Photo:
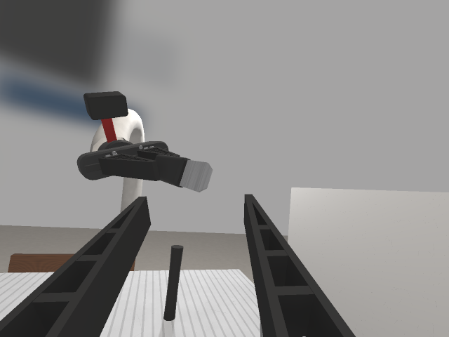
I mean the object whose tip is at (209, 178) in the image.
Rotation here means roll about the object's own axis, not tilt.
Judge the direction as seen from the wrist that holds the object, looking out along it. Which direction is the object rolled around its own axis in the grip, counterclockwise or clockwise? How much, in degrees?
counterclockwise, 31.9°

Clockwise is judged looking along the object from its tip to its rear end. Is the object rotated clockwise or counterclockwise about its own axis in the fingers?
clockwise

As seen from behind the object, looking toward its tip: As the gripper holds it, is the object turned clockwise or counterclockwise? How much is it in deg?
counterclockwise, 31.9°
